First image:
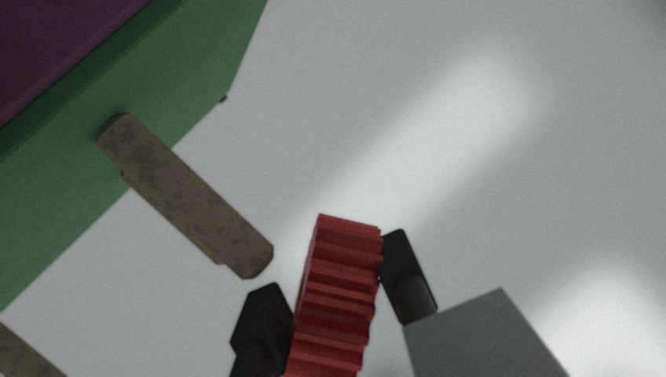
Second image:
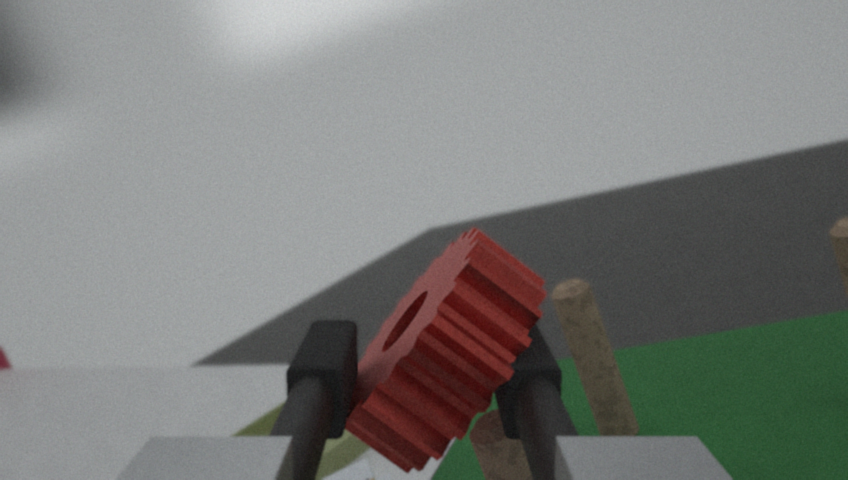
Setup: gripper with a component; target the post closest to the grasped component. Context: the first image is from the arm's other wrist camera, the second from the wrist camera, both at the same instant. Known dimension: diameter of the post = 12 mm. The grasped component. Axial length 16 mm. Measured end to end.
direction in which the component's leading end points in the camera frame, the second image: [0.79, 0.60, 0.11]
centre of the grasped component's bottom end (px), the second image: (469, 369)
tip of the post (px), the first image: (263, 267)
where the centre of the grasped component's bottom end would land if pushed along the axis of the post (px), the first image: (264, 267)
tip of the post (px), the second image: (493, 418)
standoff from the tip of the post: 12 mm
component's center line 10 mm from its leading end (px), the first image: (336, 307)
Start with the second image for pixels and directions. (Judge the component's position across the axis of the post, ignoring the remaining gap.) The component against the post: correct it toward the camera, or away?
away
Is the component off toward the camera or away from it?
toward
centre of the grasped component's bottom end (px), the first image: (298, 299)
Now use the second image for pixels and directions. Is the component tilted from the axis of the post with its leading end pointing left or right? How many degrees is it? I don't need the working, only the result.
31° right
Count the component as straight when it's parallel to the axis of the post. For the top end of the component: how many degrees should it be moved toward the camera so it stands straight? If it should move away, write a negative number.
+3°
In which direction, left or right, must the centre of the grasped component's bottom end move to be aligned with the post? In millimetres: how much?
1 mm right
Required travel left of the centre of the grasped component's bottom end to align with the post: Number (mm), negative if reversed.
-1
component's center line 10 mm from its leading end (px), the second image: (429, 339)
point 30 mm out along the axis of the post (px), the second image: (442, 285)
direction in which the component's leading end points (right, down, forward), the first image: [-0.97, -0.23, -0.06]
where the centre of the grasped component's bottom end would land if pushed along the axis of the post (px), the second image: (490, 423)
